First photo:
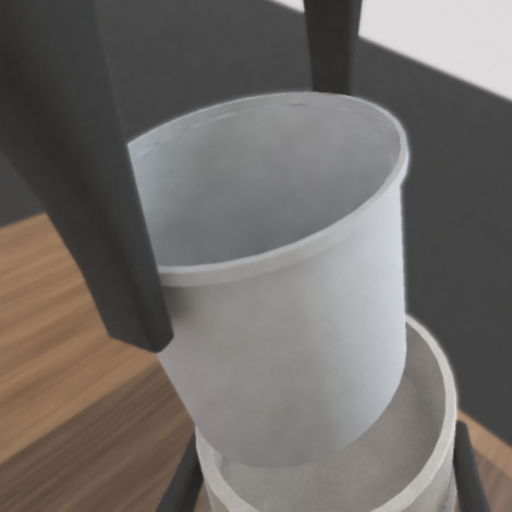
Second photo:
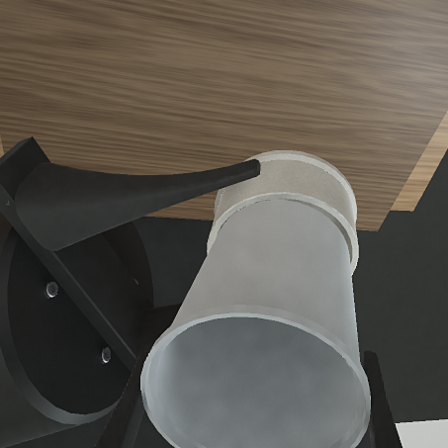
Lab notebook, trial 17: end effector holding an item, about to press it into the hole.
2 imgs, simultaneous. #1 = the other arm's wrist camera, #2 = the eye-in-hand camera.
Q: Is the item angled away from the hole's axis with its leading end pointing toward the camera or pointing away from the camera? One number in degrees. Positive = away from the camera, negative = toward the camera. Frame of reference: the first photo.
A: 1
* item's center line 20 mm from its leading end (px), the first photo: (279, 275)
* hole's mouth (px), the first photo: (329, 387)
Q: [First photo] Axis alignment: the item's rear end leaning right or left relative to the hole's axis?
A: left
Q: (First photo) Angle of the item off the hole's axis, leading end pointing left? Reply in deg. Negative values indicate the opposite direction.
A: -6
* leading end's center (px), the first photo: (299, 351)
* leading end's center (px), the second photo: (281, 258)
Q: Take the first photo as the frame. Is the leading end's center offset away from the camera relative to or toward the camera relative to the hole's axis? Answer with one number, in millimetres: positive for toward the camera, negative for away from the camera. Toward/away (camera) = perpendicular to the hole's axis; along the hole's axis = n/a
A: -3.3
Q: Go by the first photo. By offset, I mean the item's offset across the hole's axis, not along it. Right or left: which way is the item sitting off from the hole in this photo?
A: left
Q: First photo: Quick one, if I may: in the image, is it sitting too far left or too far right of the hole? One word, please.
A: left
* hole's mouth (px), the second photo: (282, 255)
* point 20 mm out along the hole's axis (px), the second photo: (279, 307)
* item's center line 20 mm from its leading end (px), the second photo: (271, 310)
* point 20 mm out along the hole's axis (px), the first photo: (323, 311)
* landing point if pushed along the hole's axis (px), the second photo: (283, 241)
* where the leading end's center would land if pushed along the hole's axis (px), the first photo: (302, 377)
